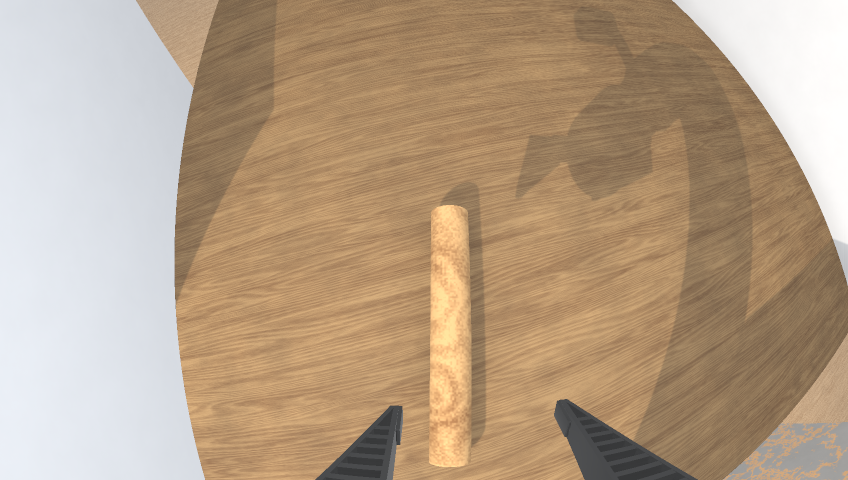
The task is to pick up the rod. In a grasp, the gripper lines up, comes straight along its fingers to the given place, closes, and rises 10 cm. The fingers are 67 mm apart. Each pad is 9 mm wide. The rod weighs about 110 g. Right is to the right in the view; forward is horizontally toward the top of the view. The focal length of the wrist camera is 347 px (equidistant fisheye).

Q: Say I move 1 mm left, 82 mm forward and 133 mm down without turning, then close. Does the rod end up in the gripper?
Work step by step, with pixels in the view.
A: Open fingertips: (414, 293) and (493, 292)
Their height above the table: 14 mm
Way in: clear.
The fingers overlap it by 25 mm from their tips.
Width at the pads: 33 mm
Once gripped, the pads press on it head-on.
Weight: about 110 g
Center of mass: (450, 333)
The pads can hold that.
Answer: Yes.

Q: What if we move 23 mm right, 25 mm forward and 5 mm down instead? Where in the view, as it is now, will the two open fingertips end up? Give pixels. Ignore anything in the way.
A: (454, 356) and (592, 349)

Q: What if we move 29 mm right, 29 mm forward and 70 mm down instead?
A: (457, 353) and (557, 349)

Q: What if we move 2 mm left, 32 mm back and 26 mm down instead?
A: (402, 465) and (534, 460)

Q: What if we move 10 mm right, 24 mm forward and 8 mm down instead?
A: (427, 358) and (567, 353)
